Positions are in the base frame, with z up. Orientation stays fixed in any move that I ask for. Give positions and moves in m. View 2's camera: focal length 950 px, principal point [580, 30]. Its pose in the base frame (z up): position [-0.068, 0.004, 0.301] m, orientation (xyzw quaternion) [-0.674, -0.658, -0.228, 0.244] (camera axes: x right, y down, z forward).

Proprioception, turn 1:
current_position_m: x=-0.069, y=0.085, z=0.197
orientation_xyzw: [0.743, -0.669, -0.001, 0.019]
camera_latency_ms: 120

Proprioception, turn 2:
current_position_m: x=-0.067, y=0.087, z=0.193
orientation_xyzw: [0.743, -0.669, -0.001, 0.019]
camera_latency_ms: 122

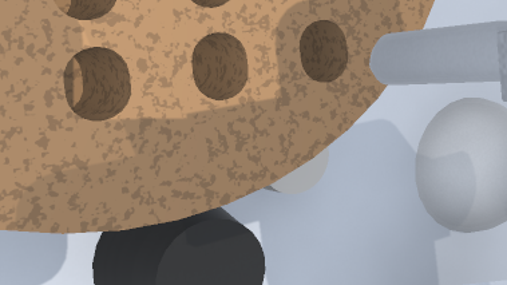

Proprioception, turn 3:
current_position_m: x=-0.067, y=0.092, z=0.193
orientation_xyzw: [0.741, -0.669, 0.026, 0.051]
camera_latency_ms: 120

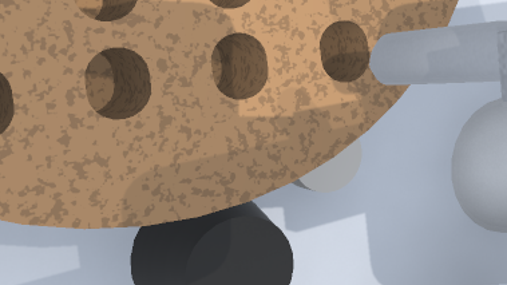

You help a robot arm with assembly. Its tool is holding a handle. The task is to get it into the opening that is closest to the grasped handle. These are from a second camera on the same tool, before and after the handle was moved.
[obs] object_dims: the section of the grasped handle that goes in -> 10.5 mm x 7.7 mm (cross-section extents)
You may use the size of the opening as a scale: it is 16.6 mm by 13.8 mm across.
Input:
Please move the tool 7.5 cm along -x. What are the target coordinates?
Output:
x=-0.142, y=0.092, z=0.193
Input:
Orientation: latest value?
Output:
[0.741, -0.669, 0.026, 0.051]
